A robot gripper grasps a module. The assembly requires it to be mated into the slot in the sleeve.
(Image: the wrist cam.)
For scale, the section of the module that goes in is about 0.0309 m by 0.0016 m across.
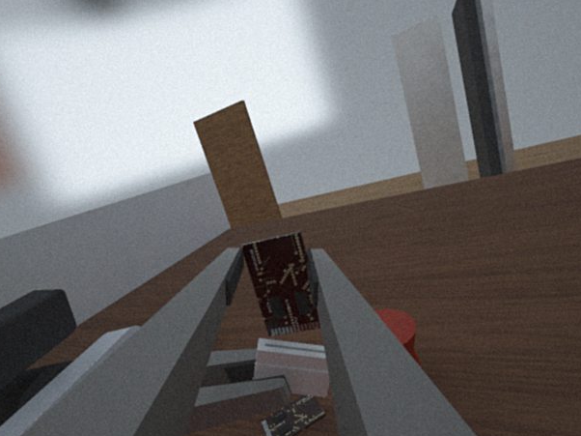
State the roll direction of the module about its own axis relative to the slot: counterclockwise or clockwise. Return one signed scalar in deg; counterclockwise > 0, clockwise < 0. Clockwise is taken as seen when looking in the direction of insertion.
-7
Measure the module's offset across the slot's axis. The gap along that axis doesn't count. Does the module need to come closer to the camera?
Yes.
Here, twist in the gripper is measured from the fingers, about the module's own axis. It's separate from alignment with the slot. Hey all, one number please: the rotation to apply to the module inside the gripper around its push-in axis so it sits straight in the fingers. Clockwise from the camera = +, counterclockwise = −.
-7°
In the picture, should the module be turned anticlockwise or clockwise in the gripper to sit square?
anticlockwise
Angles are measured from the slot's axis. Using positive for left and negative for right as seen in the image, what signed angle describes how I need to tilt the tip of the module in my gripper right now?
23°
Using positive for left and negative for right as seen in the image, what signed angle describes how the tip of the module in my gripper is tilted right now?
-23°
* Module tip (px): (297, 331)
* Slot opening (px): (295, 348)
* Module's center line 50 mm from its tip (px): (271, 242)
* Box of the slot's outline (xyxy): [264, 343, 326, 353]
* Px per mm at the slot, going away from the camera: 1.3
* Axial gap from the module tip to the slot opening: 0.0060 m
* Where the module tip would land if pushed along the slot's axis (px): (295, 341)
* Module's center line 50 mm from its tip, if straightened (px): (311, 240)
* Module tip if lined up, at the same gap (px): (297, 338)
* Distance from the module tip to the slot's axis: 0.0057 m
